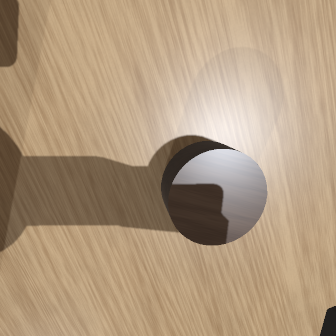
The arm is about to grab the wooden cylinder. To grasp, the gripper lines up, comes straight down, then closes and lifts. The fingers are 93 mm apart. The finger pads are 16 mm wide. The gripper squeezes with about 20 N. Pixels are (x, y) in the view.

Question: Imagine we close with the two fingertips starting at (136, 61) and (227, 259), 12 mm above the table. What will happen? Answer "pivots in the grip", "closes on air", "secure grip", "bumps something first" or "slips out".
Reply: secure grip
